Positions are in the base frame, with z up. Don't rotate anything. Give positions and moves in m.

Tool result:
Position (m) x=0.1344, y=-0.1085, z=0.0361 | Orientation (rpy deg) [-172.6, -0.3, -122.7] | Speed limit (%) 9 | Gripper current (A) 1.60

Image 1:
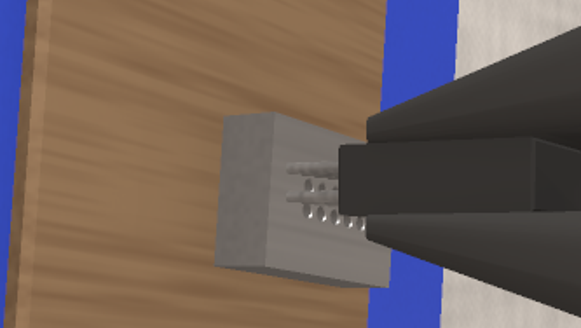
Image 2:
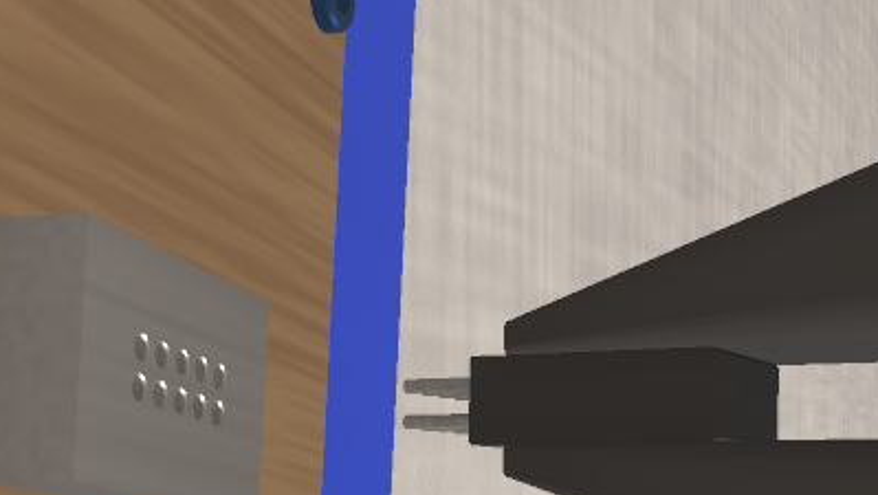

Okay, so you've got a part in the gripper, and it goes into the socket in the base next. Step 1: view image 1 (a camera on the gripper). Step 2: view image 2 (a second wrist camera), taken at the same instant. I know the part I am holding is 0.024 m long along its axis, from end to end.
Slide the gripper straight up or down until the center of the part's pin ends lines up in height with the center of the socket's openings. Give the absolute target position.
x=0.1344, y=-0.1085, z=0.0252
